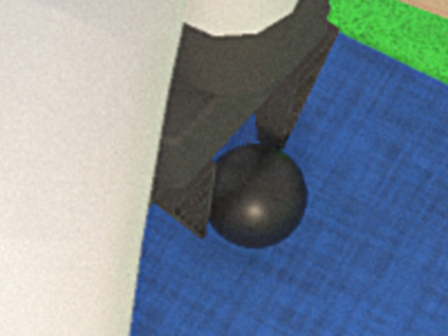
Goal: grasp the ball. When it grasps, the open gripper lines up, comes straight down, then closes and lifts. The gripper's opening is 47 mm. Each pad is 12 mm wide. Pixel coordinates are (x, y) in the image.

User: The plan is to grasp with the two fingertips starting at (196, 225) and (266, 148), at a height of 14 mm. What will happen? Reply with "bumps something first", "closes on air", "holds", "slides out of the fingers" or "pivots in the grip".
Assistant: holds
